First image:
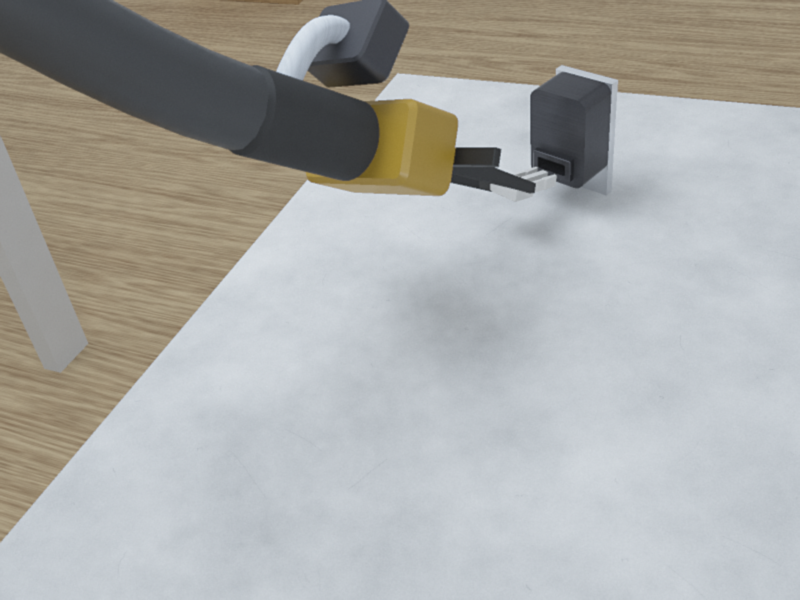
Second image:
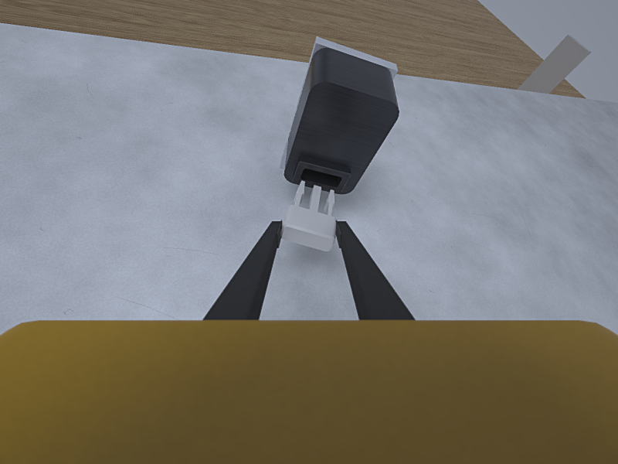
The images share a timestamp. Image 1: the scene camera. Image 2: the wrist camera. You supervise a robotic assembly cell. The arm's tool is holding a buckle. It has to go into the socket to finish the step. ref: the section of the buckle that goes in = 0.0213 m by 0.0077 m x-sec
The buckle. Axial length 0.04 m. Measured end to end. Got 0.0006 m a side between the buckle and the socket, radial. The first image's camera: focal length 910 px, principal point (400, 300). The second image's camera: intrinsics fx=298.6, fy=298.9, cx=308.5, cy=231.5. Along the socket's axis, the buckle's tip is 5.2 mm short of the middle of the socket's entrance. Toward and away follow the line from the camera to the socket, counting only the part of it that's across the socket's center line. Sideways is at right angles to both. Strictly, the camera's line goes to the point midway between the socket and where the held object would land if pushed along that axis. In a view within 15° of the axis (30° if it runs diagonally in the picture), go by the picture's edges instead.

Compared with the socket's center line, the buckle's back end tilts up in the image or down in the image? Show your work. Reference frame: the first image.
Leading end at (545, 176)
30 mm back along its center line: (514, 186)
If it were straight, that would be at (518, 196)
The difference has a component of 11.2 px up in the image
At about 1.53 px/mm, that's 11.2 / 1.53 = 7.3 mm
Its back end leans asin(7.3 / 30) = 14° that way, so its leading end points down in the image
=> Up

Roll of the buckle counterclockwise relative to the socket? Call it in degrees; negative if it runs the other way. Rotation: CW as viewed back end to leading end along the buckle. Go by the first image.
2

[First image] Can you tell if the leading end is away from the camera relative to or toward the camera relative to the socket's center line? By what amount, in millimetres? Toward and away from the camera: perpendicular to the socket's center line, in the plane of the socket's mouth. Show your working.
The first image: leading end at (545, 176), socket at (551, 166)
The second image: leading end at (316, 191), socket at (321, 178)
Let g be the gap along the axis, d the offset away from the first image's camera, and s the offset downward in the first image
s ≈ 3.0 mm
In the first image it looks 7.1 mm out along the axis: 0.71 g + 0.7 d = 7.1
In the second image it looks -2.7 mm across the axis (right is positive): -0.87 d + 0.5 s = -2.7
Solving: g = 5.2 mm, d = 4.8 mm
=> Away, 4.8 mm

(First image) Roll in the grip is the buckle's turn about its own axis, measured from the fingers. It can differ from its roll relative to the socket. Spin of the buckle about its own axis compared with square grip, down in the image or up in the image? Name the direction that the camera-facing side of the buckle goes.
Down

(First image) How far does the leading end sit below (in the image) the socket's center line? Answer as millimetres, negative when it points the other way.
3.0

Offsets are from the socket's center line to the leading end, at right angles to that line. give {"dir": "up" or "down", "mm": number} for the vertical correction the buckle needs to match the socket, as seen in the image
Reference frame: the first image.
{"dir": "up", "mm": 3.0}

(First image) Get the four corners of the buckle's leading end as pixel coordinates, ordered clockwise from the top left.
(535, 166), (556, 175), (555, 186), (534, 177)

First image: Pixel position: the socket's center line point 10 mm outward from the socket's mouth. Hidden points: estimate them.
(542, 173)

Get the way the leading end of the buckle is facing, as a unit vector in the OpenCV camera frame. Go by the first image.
[0.77, -0.29, 0.57]

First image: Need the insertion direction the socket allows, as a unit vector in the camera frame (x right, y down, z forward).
[0.67, -0.52, 0.53]

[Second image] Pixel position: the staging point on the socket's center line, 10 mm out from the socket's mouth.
(320, 191)

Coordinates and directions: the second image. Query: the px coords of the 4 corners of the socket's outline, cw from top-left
(304, 167), (342, 177), (337, 187), (299, 178)

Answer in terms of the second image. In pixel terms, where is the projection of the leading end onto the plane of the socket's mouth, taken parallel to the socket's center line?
(316, 184)

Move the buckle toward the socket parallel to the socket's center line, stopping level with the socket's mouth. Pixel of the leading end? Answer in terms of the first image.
(549, 173)
